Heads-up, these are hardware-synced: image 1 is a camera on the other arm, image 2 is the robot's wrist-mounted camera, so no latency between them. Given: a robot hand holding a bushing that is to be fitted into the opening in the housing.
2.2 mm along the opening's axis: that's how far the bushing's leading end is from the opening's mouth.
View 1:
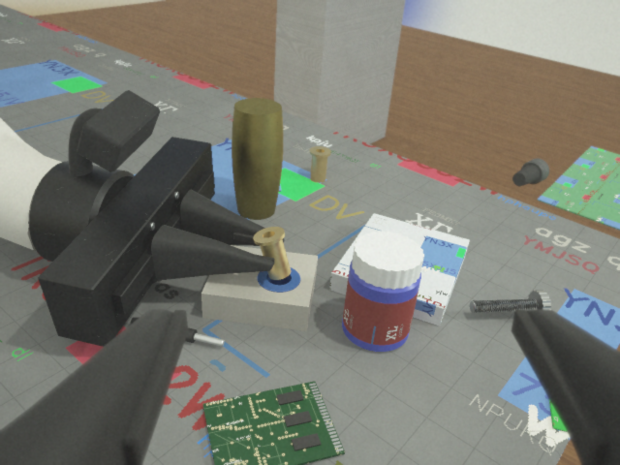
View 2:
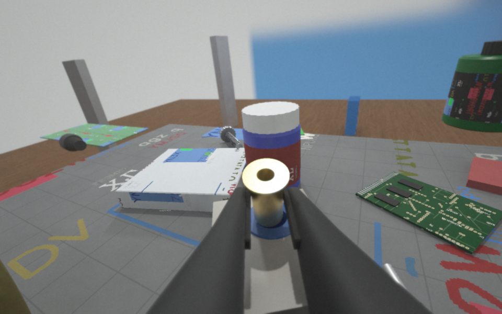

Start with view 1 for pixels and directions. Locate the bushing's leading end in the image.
x=279, y=273

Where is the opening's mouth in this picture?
x=279, y=277

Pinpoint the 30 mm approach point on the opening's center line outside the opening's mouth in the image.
x=280, y=237

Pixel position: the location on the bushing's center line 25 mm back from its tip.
x=270, y=239

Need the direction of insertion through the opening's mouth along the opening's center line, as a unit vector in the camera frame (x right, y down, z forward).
[-0.07, 0.84, 0.54]

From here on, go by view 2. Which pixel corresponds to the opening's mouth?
x=271, y=217

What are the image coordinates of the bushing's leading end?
x=268, y=213

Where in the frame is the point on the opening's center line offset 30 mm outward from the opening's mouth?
x=267, y=164

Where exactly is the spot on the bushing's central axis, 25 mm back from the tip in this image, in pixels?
x=265, y=180

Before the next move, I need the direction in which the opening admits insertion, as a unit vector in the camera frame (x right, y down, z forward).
[0.09, 0.90, 0.43]

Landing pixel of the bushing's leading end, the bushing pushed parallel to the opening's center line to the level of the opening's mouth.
x=268, y=217

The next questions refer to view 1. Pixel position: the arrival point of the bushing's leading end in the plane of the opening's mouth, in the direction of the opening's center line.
x=279, y=276

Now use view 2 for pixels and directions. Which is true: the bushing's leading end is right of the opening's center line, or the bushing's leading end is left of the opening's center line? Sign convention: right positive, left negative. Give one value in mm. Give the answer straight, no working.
-1

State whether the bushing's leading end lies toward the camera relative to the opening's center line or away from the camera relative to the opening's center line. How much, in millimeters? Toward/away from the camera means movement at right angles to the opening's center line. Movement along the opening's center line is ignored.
0 mm

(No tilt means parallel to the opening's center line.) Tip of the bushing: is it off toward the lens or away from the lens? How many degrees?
Away from the lens, 17°

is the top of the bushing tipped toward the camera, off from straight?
yes

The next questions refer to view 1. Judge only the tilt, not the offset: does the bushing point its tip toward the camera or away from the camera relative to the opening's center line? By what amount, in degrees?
Toward, 5°

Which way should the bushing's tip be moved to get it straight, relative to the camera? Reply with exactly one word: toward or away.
away
